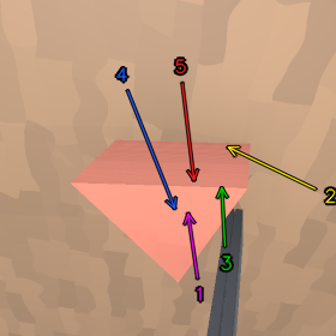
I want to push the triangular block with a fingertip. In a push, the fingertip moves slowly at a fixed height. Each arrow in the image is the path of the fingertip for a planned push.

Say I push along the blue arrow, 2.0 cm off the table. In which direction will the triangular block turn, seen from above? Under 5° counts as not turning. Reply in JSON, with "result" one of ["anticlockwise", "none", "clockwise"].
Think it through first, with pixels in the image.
The push goes from (127, 90) to (174, 208).
In the image, it goes mostly down.
The center of mass is at (177, 196). Projected to the push's height, it's at (173, 206).
The push's line passes through the center of mass.
Pushing down, through the center of mass, slides it with almost no turn.
Answer: {"result": "none"}
